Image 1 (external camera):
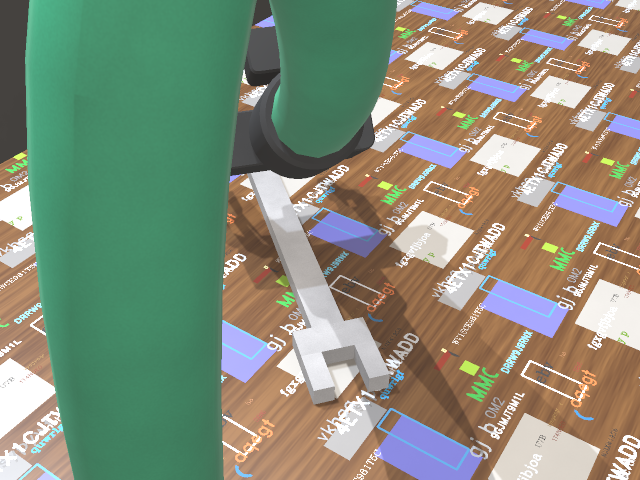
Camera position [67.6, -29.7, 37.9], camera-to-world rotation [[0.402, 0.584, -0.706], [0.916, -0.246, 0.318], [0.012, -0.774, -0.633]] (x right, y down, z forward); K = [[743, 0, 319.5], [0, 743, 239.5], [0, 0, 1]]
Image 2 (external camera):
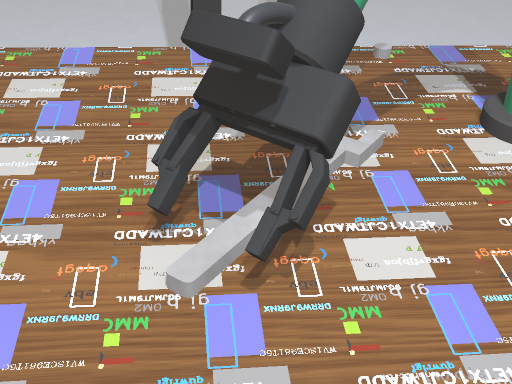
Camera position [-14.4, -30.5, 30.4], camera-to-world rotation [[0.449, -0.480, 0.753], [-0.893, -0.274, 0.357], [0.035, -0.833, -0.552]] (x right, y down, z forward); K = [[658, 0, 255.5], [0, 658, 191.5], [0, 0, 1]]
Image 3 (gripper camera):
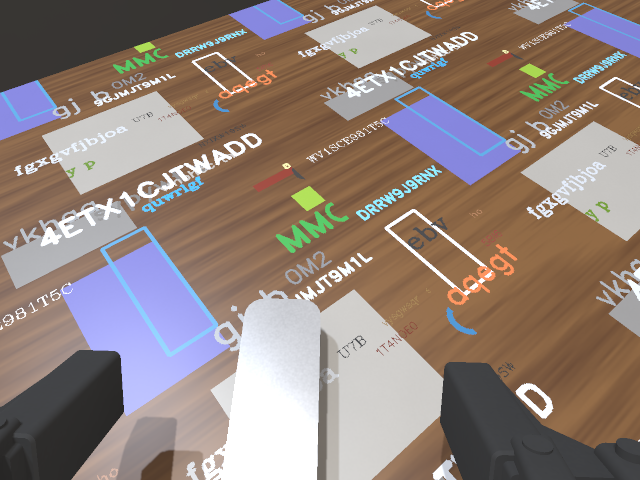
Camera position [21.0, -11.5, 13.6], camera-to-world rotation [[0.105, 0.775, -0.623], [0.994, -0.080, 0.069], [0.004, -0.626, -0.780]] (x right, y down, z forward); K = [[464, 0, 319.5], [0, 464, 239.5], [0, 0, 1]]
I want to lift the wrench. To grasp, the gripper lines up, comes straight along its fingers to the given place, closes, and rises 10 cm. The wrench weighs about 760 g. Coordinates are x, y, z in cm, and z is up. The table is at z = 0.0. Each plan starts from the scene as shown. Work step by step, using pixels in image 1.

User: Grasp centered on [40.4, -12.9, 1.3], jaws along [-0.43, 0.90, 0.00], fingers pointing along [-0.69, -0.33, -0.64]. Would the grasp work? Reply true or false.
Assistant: Open fingertips: [345, 404] and [416, 337]
Their height above the table: 1.3 cm
Way in: clear.
The fingers overlap it by 0.4 cm from their tips.
They meet a corner or a slope.
That's too steep for friction to hold.
Answer: false

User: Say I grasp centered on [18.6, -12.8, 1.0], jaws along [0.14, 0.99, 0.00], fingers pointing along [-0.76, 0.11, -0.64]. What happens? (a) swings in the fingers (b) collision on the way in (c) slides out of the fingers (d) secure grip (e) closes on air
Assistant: Open fingertips: [222, 197] and [308, 183]
Their height above the table: 1.0 cm
Way in: clear.
The fingers overlap it by 1.3 cm from their tips.
Width at the pads: 2.3 cm
Once gripped, the pads press on it head-on.
Weight: about 760 g
Center of mass: [300, 264]
That's more twist than the pads can resist.
Answer: a

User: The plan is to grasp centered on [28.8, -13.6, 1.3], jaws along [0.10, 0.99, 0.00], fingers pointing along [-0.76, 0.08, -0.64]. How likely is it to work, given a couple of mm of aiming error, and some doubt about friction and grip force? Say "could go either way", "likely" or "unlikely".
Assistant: Open fingertips: [254, 273] and [350, 253]
Their height above the table: 1.3 cm
Way in: clear.
The fingers overlap it by 0.9 cm from their tips.
Width at the pads: 2.2 cm
Once gripped, the pads press on it head-on.
Weight: about 760 g
Center of mass: [300, 264]
The pads can hold that.
Answer: likely

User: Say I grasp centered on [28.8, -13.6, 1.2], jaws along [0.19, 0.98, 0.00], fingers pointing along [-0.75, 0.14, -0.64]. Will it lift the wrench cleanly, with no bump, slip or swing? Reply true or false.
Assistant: Open fingertips: [253, 270] and [351, 256]
Their height above the table: 1.2 cm
Way in: clear.
The fingers overlap it by 1.0 cm from their tips.
Width at the pads: 2.3 cm
Once gripped, the pads press on it about 5° from head-on.
Weight: about 760 g
Center of mass: [300, 264]
The pads can hold that.
Answer: true
